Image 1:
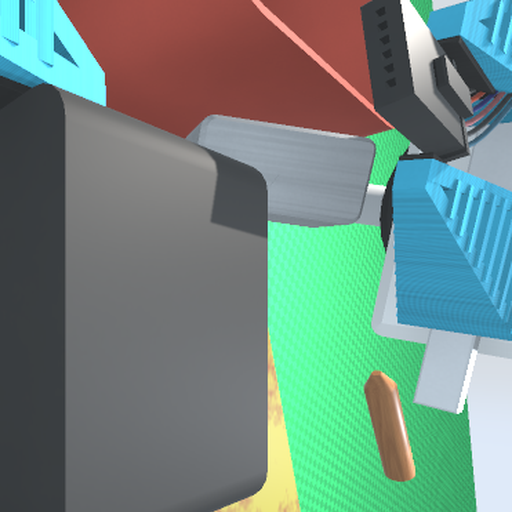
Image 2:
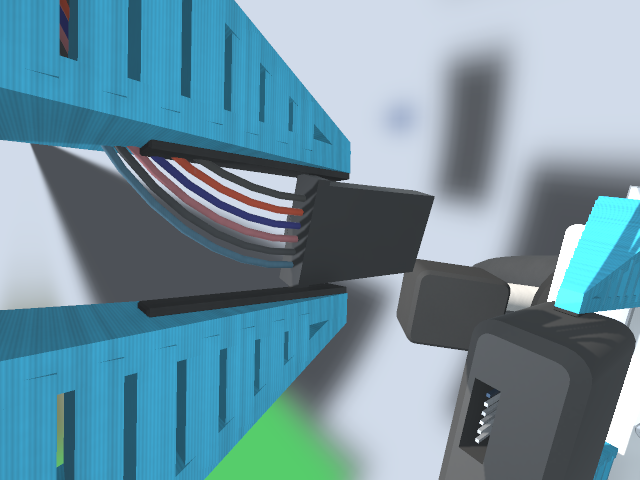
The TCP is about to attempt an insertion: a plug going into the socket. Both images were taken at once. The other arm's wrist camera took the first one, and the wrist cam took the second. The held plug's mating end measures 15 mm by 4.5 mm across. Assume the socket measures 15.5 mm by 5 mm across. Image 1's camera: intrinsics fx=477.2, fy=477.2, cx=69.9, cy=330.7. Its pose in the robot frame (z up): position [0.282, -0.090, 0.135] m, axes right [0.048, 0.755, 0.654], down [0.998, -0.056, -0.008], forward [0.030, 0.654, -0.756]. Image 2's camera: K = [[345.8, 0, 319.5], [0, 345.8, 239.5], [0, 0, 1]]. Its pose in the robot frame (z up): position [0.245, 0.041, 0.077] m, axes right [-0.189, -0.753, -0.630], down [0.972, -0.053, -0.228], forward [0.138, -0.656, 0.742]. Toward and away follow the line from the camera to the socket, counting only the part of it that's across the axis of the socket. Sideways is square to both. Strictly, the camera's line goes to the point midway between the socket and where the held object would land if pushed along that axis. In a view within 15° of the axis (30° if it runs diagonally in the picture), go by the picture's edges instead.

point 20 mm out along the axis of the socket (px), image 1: (301, 314)
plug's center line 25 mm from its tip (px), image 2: (311, 232)
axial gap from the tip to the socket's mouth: 10.1 mm
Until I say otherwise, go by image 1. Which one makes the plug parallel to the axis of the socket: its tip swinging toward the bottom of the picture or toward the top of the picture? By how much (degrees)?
down, 1 deg
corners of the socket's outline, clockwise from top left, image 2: (475, 377), (501, 391), (482, 464), (458, 447)
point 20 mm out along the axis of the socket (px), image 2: (416, 461)
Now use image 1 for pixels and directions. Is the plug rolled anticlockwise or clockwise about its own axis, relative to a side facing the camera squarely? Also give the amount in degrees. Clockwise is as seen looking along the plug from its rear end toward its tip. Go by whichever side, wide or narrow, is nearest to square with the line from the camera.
anticlockwise, 22 deg
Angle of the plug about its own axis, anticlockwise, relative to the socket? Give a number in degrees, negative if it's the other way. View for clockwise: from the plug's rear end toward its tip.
-7
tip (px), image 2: (414, 231)
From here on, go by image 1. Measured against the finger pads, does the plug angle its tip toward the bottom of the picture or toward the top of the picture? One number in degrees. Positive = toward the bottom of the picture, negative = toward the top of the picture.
-1
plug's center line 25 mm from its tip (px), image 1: (439, 109)
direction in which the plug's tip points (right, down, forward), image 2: [0.78, -0.02, 0.62]
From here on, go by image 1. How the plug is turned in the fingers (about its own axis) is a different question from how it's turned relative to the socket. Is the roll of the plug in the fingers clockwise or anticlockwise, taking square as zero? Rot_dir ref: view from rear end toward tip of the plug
clockwise
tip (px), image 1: (385, 47)
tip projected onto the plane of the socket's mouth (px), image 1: (354, 15)
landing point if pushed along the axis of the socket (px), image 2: (444, 232)
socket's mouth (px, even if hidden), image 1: (235, 311)
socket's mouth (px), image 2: (478, 420)
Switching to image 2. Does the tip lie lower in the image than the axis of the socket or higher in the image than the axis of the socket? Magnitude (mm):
higher, 36.6 mm
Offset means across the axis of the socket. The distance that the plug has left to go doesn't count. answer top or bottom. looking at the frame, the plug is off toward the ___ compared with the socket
top
